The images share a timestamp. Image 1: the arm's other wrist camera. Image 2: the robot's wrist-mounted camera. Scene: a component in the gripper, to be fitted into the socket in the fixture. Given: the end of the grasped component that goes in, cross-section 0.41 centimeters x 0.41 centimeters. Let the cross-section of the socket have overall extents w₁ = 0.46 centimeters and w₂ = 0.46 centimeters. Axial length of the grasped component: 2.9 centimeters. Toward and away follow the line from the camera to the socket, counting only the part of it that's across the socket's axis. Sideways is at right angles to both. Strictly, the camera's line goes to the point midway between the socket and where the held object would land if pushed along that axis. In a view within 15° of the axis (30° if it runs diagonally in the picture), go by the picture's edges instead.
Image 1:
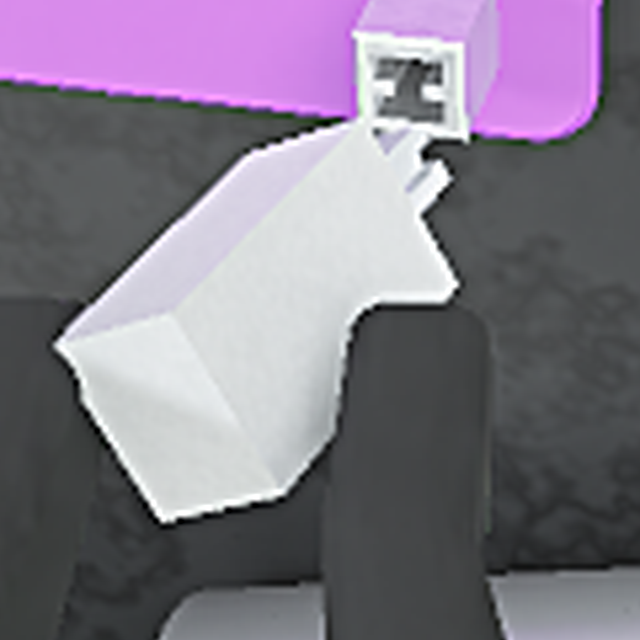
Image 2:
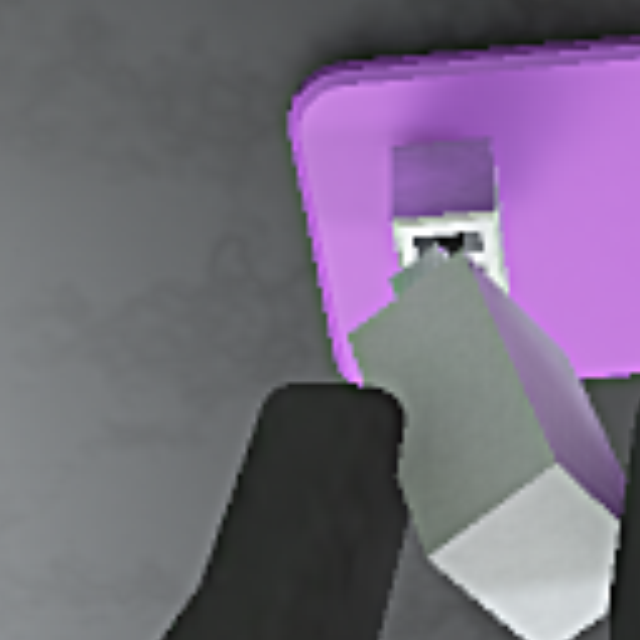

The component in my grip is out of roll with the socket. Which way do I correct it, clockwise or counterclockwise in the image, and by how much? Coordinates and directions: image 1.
Clockwise, by 30°.

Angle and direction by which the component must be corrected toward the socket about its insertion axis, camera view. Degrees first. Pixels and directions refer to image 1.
30° clockwise
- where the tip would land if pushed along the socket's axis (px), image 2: [429, 239]
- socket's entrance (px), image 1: [408, 90]

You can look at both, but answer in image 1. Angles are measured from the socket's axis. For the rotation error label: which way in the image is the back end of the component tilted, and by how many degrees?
Left, 11°

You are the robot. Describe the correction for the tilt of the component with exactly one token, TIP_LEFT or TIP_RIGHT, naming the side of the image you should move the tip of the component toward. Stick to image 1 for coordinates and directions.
TIP_LEFT
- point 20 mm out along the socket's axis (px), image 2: [461, 446]
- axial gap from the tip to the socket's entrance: 5 mm
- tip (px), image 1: [409, 158]
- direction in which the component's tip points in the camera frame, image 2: [-0.38, -0.63, 0.68]

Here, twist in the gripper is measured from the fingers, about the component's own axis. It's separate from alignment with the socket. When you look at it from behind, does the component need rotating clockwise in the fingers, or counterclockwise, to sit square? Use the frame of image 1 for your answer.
clockwise
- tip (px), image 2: [431, 278]
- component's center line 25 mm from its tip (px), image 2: [531, 516]

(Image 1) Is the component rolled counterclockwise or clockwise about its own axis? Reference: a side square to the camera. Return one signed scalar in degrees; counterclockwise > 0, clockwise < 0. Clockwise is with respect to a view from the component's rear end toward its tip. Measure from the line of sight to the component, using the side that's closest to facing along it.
-23
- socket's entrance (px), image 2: [451, 261]
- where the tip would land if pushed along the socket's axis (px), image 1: [427, 119]
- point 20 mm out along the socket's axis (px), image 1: [320, 270]
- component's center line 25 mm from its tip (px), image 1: [206, 377]

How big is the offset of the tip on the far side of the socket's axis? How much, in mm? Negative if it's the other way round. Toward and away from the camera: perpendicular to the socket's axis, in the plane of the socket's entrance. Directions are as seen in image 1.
1

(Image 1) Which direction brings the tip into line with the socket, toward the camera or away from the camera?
toward

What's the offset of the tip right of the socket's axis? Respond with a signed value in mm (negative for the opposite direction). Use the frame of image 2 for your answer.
-1

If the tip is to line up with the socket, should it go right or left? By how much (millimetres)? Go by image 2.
right, 1 mm
